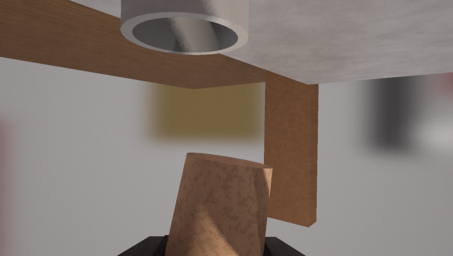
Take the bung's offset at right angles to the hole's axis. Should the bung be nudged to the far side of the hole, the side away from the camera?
No
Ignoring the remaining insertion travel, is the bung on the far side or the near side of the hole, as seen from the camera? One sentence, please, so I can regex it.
It is on the far side.
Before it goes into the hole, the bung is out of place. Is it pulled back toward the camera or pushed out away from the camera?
Pushed out
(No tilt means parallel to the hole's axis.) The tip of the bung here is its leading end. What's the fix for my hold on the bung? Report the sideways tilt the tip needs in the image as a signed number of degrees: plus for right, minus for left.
-8°
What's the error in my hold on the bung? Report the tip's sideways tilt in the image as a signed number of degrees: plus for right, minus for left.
8°
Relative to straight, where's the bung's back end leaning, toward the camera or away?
It's leaning toward the camera.
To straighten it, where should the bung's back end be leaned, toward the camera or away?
It should be leaned away from the camera.
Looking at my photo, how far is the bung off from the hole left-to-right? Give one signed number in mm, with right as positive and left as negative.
+14.5 mm
